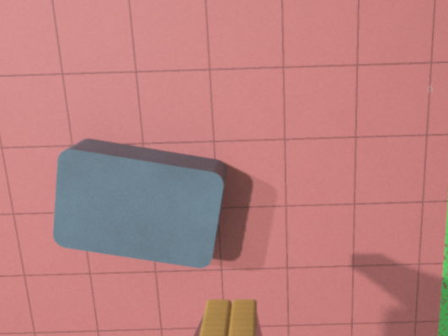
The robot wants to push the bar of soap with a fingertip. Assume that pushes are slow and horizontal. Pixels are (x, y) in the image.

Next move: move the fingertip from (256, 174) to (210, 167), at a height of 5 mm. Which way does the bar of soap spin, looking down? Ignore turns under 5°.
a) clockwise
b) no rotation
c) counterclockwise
c
